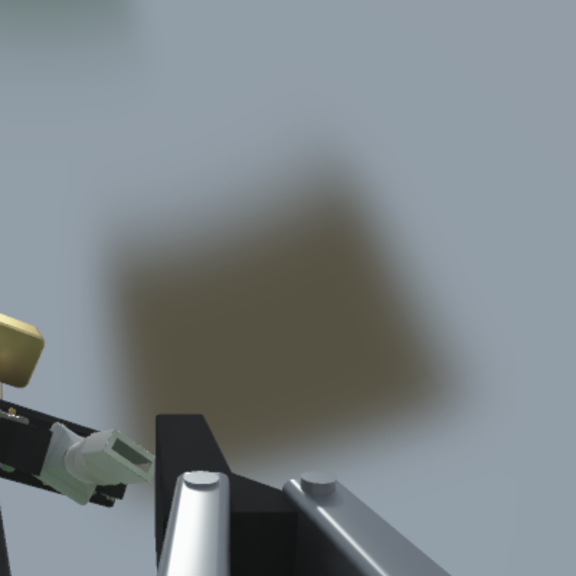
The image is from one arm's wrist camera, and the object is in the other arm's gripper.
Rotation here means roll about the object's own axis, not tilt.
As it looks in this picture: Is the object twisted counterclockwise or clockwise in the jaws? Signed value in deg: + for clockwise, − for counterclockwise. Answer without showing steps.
16.0
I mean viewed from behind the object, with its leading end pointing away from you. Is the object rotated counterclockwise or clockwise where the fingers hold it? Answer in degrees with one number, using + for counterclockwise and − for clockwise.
16.0
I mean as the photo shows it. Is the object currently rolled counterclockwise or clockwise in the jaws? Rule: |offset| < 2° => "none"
clockwise
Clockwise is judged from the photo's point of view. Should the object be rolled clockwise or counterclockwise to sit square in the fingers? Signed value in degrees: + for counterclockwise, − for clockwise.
16.0
